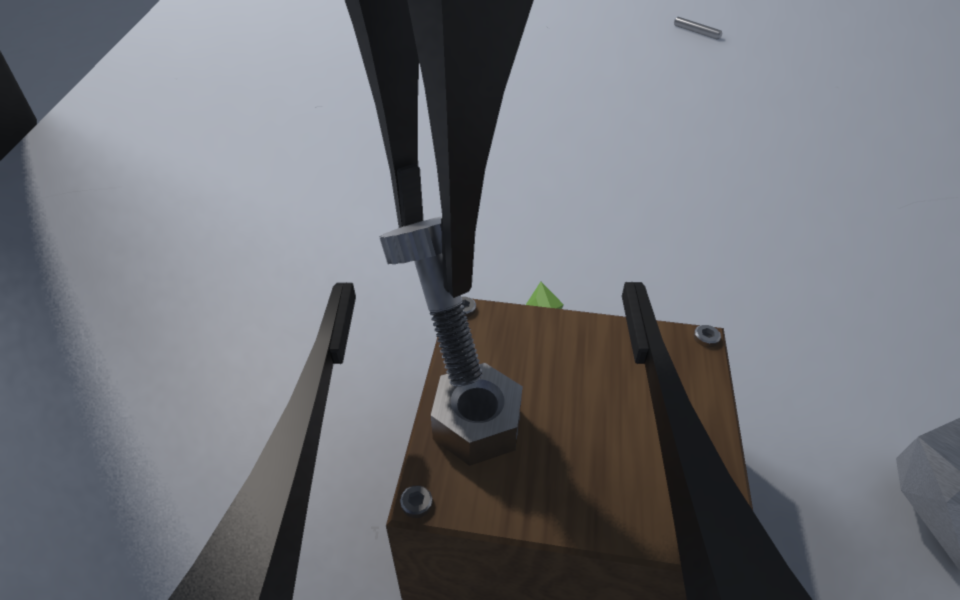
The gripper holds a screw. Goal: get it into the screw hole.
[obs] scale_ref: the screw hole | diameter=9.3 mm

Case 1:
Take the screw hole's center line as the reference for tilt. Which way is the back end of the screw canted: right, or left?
It's canted left.
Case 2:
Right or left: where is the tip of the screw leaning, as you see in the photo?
right
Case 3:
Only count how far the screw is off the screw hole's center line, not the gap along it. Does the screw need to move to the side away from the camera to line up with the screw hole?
No
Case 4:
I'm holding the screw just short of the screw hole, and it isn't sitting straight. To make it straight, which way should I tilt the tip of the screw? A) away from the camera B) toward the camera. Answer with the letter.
A
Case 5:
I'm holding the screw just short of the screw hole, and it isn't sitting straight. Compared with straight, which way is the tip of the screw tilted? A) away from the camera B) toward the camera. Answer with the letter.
B
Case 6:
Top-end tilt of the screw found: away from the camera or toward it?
The top end is tilted 31.8° away from the camera.
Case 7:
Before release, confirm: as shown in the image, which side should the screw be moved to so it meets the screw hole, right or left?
Right
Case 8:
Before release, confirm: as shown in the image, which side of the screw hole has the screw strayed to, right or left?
Left
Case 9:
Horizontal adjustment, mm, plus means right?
2 mm
